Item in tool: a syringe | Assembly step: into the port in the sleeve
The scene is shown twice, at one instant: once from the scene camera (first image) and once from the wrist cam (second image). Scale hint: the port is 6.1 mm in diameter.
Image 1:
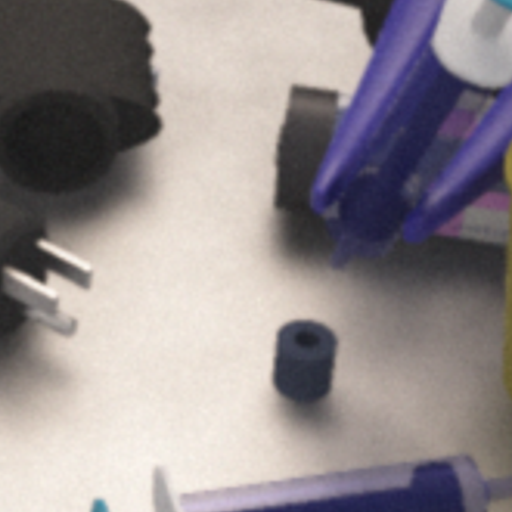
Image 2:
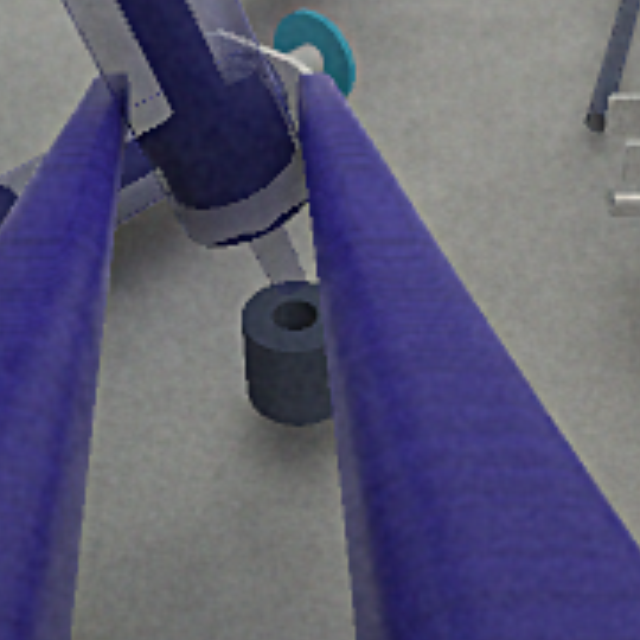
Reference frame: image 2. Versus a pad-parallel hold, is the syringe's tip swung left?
No

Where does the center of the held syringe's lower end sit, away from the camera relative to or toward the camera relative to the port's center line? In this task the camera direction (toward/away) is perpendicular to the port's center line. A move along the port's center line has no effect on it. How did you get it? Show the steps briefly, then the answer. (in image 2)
Image 2: tip at (290, 283), port at (294, 315)
Image 1: tip at (337, 264), port at (306, 339)
Let g be the gap along the axis, d the offset away from image 2's camera, and s the offset to the right in image 2
s ≈ -0.4 mm
In image 2 it looks 3.6 mm out along the axis: 0.76 g + 0.65 d = 3.6
In image 1 it looks 18.1 mm out along the axis: 0.75 g - 0.6 d + 0.25 s = 18.1
Solving: g = 14.8 mm, d = -11.8 mm
So: Toward

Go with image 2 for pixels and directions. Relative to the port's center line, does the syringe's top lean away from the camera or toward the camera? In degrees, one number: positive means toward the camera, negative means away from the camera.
-1
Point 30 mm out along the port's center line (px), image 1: (319, 238)
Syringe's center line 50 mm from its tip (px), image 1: (426, 122)
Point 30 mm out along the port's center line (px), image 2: (284, 121)
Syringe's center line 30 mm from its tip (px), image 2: (187, 73)
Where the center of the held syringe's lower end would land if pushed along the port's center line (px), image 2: (295, 377)
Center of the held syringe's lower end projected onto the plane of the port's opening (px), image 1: (331, 313)
